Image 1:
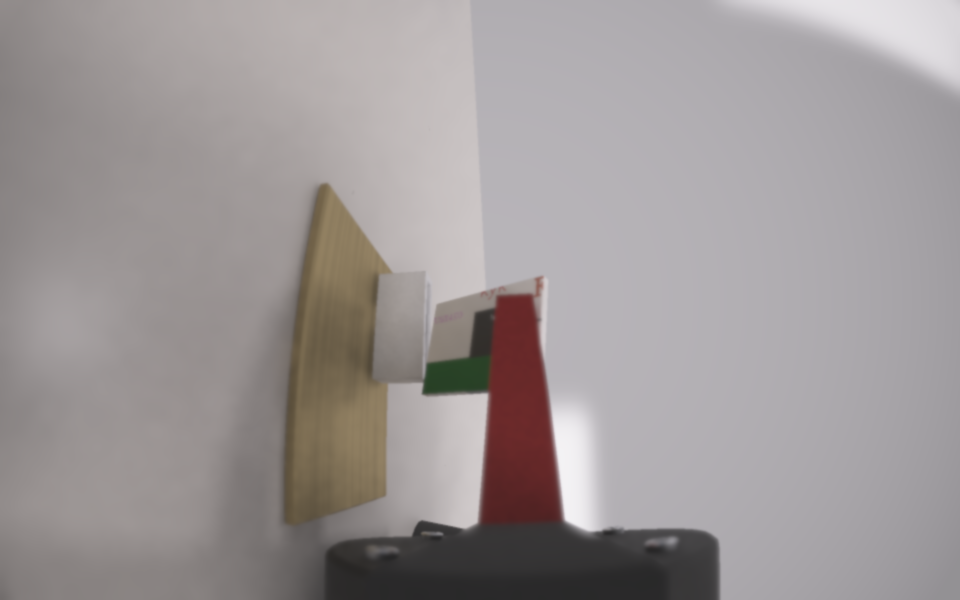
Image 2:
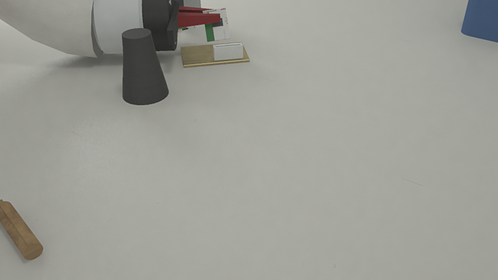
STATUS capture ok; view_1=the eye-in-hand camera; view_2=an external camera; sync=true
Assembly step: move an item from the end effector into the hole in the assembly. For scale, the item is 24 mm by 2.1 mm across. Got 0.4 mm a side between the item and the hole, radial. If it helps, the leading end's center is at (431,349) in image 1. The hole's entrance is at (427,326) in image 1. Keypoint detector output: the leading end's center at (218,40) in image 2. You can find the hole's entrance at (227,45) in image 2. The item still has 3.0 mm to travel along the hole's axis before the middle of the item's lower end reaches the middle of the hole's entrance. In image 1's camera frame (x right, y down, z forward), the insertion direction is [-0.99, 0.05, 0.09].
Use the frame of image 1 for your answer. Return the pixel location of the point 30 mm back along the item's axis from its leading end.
(535,330)
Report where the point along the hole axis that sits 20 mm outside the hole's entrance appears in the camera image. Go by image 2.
(227,26)
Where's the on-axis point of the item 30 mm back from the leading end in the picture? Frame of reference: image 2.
(214,11)
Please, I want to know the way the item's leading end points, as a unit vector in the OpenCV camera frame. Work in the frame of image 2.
[0.15, 0.99, 0.02]
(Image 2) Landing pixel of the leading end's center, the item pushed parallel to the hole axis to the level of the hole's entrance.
(218,43)
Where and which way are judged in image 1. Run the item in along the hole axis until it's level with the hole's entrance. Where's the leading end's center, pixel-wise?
(419,349)
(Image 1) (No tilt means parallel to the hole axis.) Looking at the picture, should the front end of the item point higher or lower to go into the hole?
higher
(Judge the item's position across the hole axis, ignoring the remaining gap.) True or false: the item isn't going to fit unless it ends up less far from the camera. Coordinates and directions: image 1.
False
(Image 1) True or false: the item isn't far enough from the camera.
True
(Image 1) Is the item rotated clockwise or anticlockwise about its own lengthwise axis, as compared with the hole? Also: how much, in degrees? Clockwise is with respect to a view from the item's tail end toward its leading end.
Clockwise, 8°
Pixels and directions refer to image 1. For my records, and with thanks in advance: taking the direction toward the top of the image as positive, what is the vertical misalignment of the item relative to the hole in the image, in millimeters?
-5.9 mm
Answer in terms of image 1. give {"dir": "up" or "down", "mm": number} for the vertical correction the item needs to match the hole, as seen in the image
{"dir": "up", "mm": 5.9}
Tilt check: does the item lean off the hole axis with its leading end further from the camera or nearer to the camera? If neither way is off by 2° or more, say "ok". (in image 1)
Further
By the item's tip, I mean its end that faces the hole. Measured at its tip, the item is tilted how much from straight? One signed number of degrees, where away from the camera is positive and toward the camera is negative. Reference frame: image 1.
+33°
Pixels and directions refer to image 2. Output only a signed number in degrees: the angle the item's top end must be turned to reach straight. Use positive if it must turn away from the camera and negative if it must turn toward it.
-33
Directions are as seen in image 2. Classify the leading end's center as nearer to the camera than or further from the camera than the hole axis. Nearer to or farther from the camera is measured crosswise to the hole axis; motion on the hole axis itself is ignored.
Further
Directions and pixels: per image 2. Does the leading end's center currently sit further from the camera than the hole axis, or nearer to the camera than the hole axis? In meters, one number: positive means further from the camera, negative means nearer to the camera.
0.0069
